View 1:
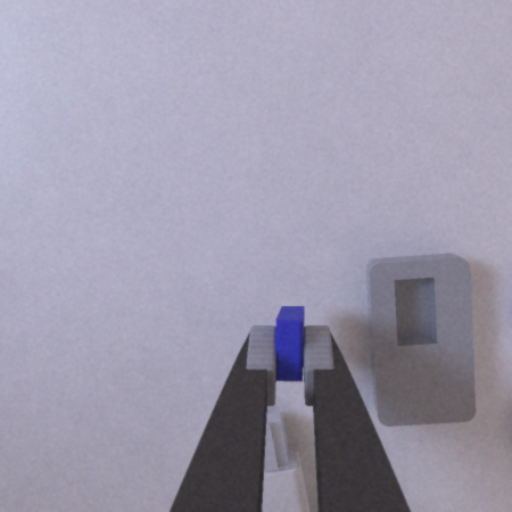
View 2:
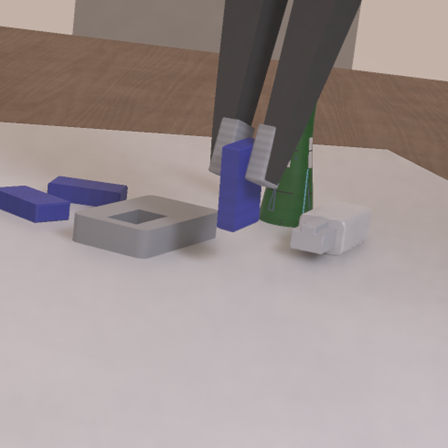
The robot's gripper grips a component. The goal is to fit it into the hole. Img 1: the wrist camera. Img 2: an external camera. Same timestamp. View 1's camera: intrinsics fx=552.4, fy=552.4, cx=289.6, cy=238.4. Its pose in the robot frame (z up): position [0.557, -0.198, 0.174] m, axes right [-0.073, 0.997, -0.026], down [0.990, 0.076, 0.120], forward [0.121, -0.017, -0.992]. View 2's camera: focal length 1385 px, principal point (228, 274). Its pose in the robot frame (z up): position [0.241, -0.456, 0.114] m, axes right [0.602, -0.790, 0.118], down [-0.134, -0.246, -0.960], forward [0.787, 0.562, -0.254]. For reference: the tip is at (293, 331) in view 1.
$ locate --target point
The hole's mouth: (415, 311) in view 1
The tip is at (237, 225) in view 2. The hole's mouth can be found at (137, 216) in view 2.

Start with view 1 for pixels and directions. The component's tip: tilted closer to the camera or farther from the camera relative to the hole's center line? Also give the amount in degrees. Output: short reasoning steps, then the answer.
If it were straight, the component would be seen about 16° from end-on
It's seen about 10° from end-on
Its tail end leans 16 - 10 = 6° closer to the camera, so its tip points farther from the camera
Answer: farther, 6°

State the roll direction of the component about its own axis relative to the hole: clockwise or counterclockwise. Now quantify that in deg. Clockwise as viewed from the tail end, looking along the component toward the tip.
clockwise, 4°

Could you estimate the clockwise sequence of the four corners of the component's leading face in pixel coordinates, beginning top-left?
(284, 307), (302, 307), (302, 354), (283, 354)

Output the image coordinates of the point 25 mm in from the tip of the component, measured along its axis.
(289, 348)

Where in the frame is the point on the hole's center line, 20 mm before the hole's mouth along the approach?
(430, 330)

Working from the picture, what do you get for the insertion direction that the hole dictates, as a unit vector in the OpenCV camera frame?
[0.03, -0.12, 0.99]

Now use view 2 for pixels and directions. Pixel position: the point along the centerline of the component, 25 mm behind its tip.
(243, 152)

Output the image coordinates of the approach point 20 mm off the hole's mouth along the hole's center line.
(143, 159)

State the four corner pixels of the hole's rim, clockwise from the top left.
(106, 217), (138, 209), (168, 216), (136, 224)

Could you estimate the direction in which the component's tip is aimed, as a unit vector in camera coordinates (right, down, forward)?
[-0.07, 0.93, 0.35]

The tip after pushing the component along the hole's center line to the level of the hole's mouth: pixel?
(236, 238)

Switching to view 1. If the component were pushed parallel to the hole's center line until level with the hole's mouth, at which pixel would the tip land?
(293, 327)
